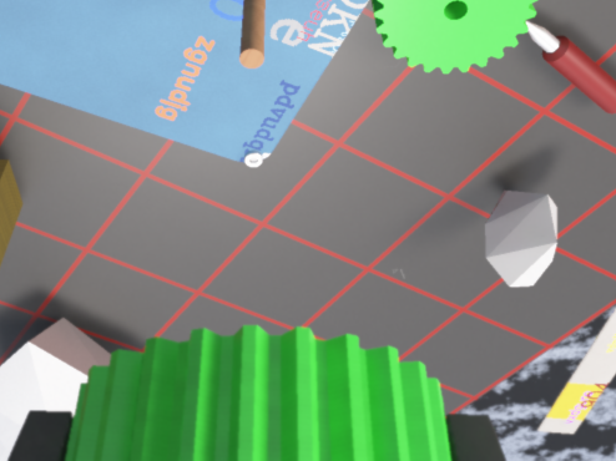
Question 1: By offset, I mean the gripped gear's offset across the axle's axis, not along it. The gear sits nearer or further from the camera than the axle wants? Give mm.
Nearer, 4.8 mm.

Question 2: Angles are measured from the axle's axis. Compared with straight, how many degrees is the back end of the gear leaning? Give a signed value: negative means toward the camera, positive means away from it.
+9°

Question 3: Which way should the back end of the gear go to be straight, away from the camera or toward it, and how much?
Toward the camera, 9 degrees.

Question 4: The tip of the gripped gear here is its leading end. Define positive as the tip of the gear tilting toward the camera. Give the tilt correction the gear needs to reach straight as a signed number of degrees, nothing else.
-9

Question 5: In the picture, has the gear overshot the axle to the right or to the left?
It has overshot to the right.
